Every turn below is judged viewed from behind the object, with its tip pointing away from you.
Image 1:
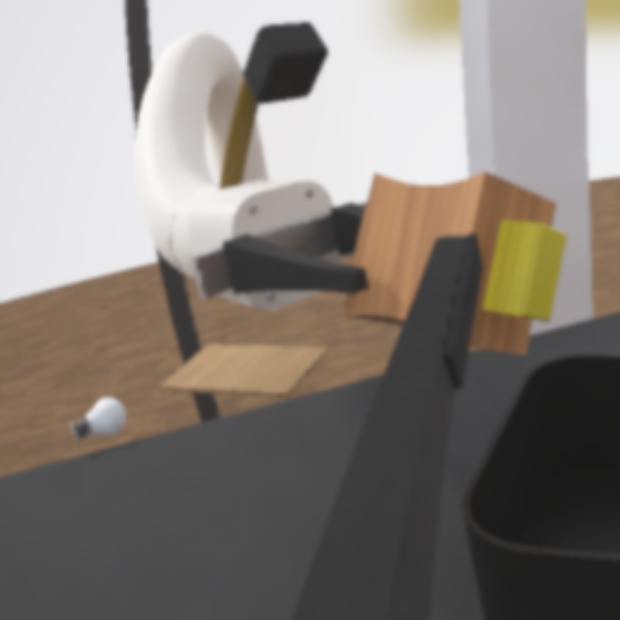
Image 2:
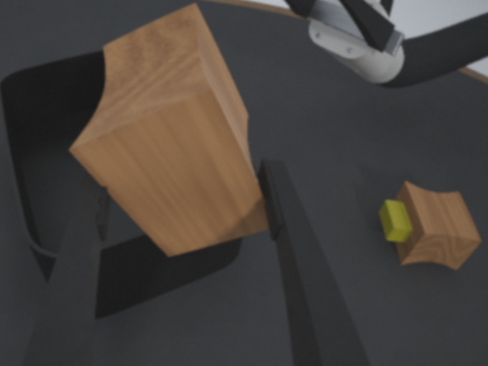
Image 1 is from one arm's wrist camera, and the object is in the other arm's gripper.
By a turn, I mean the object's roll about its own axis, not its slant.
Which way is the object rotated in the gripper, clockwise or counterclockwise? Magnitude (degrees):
Counterclockwise, 27 degrees
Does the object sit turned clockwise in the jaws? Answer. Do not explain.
No
